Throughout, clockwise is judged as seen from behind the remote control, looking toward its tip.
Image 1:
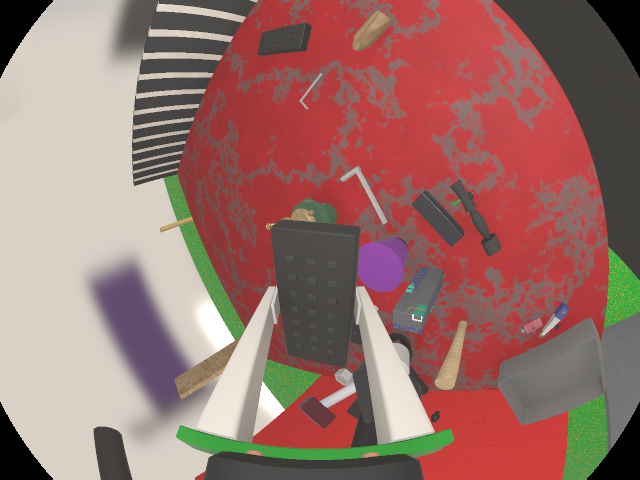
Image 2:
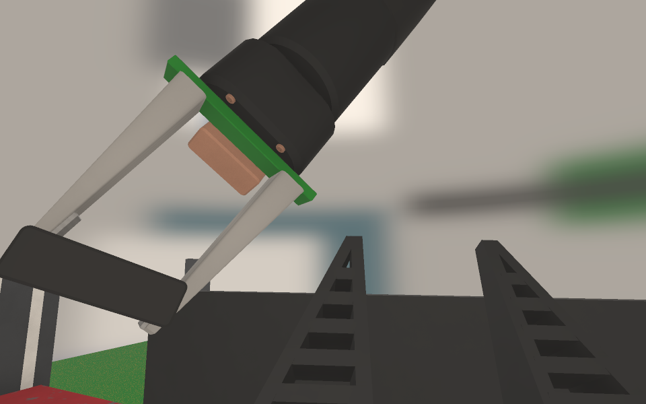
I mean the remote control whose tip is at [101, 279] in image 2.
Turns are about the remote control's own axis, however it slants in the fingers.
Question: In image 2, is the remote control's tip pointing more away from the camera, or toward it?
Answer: Toward

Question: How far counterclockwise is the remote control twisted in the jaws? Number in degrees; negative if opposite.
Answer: -17

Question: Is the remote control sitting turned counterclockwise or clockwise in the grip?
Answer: Clockwise
